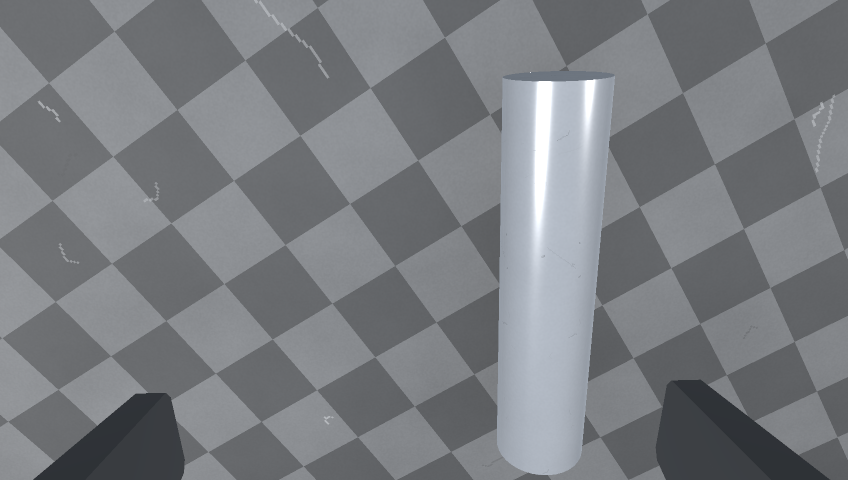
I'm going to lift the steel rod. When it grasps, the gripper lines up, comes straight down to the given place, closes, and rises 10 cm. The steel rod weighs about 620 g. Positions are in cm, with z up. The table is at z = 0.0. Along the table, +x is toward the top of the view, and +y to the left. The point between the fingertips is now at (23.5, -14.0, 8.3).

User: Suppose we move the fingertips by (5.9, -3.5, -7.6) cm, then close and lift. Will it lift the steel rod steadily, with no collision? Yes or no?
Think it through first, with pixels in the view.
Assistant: Open fingertips: (381, 64) and (704, 59)
Their height above the table: 0.7 cm
Way in: clear.
The fingers overlap it by 2.2 cm from their tips.
Width at the pads: 2.8 cm
Once gripped, the pads press on it head-on.
Weight: about 620 g
Center of mass: (546, 284), 6.0 cm horizontally from the middle of where it's gripped
That's more twist than the pads can resist.
Answer: No

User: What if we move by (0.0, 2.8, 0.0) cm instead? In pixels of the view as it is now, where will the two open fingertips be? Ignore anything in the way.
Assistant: (23, 431) and (510, 418)

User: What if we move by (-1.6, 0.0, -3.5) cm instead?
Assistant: (242, 384) and (593, 375)

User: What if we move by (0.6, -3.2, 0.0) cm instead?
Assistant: (350, 400) and (838, 388)

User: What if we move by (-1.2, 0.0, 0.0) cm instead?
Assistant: (188, 477) and (651, 465)

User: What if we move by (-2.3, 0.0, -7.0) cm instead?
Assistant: (277, 336) and (556, 329)

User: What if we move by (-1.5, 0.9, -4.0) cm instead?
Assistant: (212, 370) and (551, 362)
